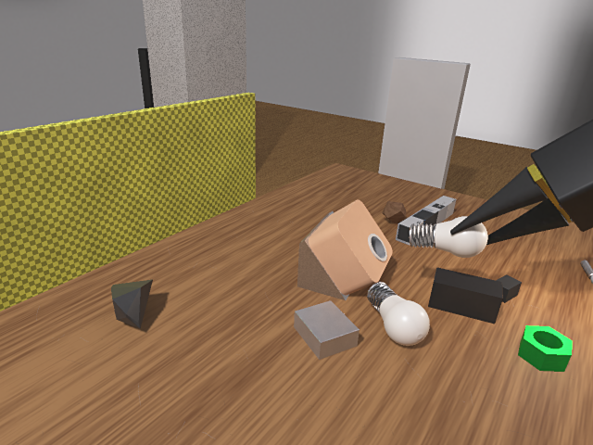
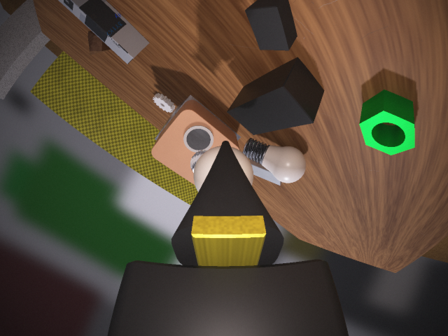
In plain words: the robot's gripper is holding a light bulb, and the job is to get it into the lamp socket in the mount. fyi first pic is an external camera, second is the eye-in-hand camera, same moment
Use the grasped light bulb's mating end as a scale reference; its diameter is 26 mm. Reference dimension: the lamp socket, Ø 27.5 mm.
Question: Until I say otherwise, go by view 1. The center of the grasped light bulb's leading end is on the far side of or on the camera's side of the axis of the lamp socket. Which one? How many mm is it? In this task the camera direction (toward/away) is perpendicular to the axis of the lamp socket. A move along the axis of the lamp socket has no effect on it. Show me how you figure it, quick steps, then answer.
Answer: View 1: leading end at [411, 235], lamp socket at [378, 247]
View 2: leading end at [202, 163], lamp socket at [198, 139]
Let g be the gap along the axis, d the offset away from view 1's camera, and s the offset downward in view 1
s ≈ 3.7 mm
In view 1 it looks 36.8 mm out along the axis: 0.91 g + 0.43 d = 36.8
In view 2 it looks 21.7 mm out along the axis: 0.45 g - 0.68 d - 0.58 s = 21.7
Solving: g = 43.4 mm, d = -6.3 mm
Answer: 6.3 mm to the camera's side

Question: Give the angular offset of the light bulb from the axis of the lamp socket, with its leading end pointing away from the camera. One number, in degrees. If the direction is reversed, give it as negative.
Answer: -10

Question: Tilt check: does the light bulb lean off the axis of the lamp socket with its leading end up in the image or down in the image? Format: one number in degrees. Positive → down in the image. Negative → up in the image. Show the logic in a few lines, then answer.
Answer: Leading end at [411, 235]
50 mm back along its center line: [461, 236]
If it were straight, that would be at [454, 214]
The difference has a component of 23.1 px down in the image
At about 1.0 px/mm, that's 23.1 / 1.0 = 23.1 mm
Its rear end leans asin(23.1 / 50) = 28° that way, so its leading end points up in the image
Answer: -28
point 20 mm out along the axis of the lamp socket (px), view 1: [393, 240]
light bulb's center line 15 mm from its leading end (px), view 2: [207, 166]
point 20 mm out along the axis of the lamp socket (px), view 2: [197, 148]
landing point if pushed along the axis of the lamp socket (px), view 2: [204, 142]
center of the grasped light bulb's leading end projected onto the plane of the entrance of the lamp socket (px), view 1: [377, 251]

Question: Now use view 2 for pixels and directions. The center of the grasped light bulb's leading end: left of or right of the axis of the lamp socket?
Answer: right

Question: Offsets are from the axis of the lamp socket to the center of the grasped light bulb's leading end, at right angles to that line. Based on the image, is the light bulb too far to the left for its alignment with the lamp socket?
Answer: No

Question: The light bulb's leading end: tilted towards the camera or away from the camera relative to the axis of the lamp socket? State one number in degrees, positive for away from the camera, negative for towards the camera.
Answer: 25

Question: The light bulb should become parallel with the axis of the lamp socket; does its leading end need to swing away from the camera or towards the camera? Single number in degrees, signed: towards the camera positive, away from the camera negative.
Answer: 25

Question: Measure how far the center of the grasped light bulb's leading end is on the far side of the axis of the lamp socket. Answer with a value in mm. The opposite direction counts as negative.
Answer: 2.6
